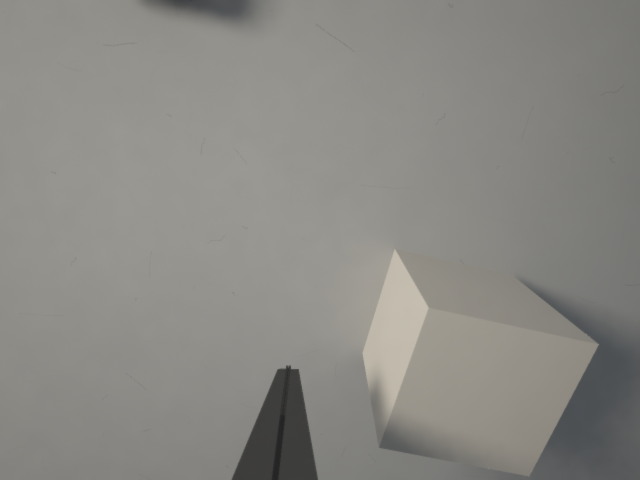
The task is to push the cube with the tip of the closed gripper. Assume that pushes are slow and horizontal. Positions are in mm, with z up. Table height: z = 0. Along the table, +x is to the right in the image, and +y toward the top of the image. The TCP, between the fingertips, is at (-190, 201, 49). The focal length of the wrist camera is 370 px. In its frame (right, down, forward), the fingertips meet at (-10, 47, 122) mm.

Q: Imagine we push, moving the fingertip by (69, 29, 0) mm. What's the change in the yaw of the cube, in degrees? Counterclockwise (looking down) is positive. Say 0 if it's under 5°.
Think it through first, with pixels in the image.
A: The push goes from (289, 383) to (511, 305).
In the image, it goes mostly right.
The center of mass is at (454, 349). Projected to the push's height, it's at (476, 388).
The push's line passes above the center of mass.
Pushing right, above the center of mass, turns it clockwise.
Answer: -40
